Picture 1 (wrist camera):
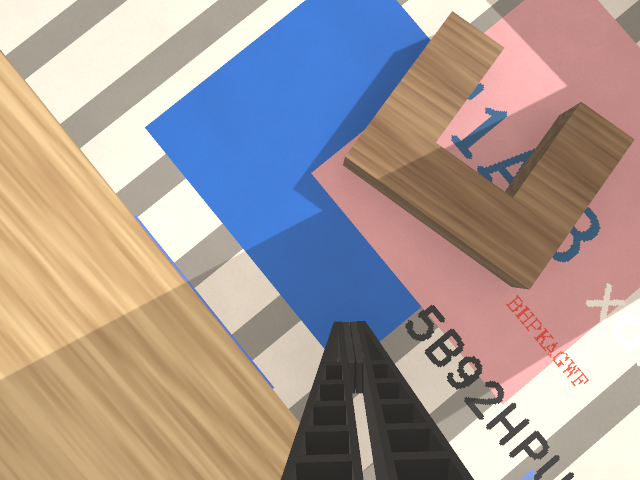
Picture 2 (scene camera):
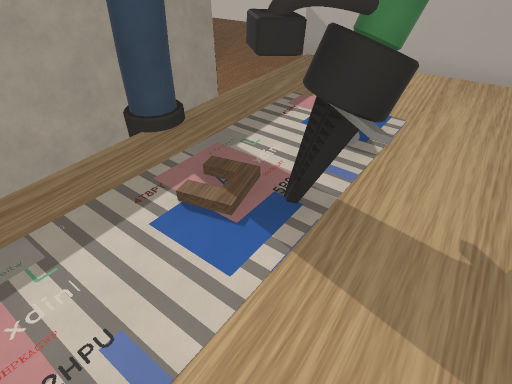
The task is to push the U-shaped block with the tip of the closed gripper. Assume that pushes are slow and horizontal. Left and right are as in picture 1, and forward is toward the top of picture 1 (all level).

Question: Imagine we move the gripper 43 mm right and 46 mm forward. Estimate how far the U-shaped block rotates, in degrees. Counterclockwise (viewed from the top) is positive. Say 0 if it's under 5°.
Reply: 11

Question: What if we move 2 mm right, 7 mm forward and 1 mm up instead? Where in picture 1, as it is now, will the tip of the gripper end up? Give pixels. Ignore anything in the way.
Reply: (355, 316)
